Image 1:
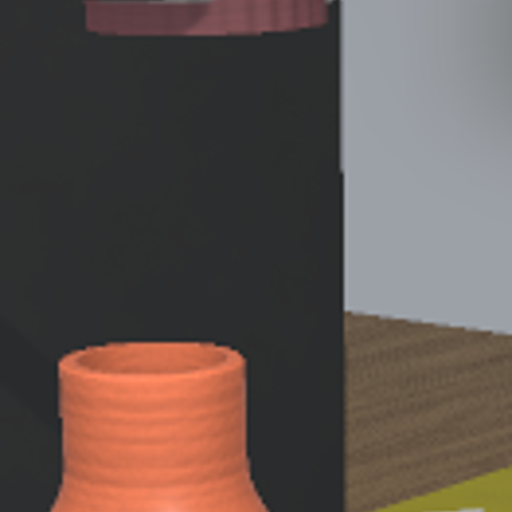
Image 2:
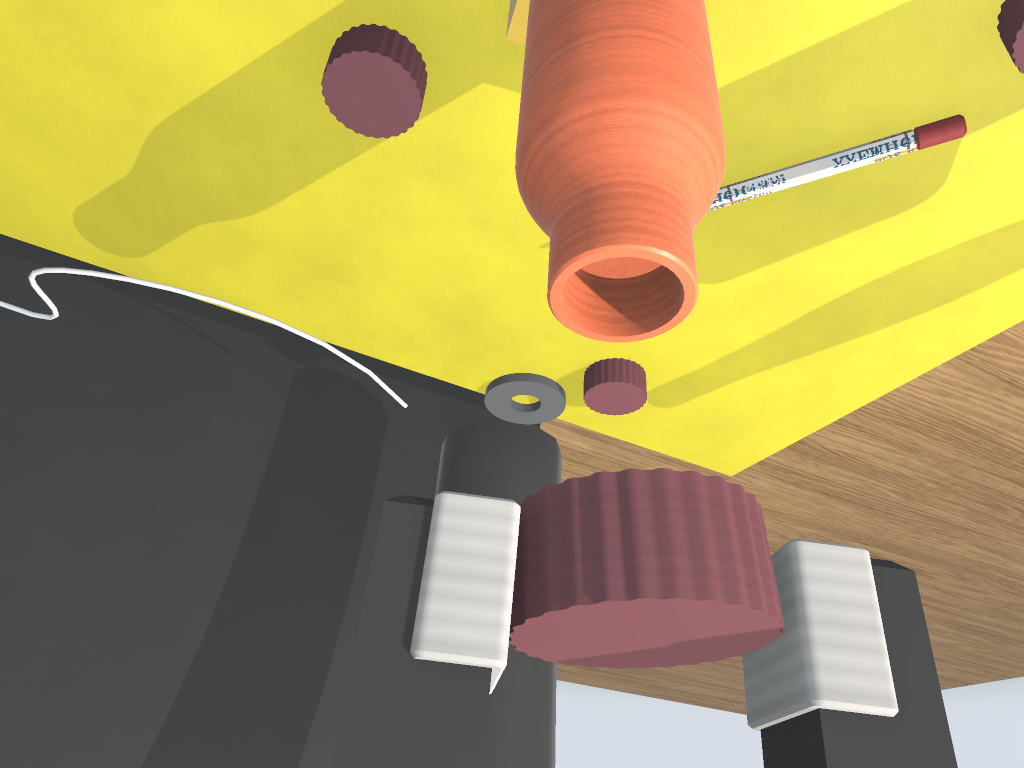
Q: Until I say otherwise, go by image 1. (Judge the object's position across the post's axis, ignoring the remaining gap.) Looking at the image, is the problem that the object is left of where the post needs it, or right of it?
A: It's right of it.

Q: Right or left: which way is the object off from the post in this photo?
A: It's off to the right.

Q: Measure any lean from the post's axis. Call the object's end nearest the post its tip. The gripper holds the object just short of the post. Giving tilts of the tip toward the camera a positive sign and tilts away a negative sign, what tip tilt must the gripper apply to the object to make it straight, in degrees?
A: +3°

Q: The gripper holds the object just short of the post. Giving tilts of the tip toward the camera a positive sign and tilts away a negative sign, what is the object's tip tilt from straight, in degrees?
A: -3°

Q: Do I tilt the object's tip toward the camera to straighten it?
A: Yes.

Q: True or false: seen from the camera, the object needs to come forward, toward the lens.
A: False

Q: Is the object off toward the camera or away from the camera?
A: toward the camera
